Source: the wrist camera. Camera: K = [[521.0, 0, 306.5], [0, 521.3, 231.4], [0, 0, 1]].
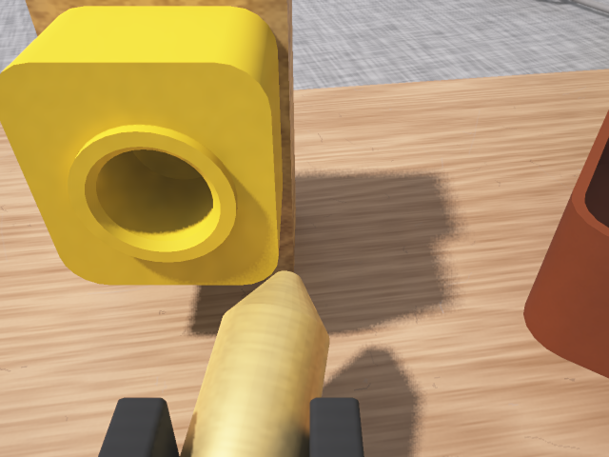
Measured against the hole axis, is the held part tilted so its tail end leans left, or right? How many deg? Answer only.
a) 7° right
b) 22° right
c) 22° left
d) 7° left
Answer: d
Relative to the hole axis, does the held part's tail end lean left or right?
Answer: Left
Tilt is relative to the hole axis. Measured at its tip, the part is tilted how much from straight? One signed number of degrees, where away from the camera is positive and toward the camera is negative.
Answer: -11°
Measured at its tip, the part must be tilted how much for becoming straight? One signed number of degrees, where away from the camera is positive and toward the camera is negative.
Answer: +11°
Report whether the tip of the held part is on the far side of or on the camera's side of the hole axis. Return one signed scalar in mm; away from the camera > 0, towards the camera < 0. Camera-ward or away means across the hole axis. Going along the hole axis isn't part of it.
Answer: 10.0
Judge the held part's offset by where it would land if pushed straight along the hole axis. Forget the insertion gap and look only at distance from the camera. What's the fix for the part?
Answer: Move it toward the camera.
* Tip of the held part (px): (287, 279)
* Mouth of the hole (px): (153, 203)
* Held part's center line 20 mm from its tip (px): (265, 378)
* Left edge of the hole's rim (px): (93, 193)
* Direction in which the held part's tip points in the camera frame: [0.17, -0.76, 0.62]
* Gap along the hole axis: 3.1 mm
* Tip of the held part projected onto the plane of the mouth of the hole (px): (288, 267)
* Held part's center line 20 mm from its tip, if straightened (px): (284, 369)
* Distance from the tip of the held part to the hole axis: 27.9 mm
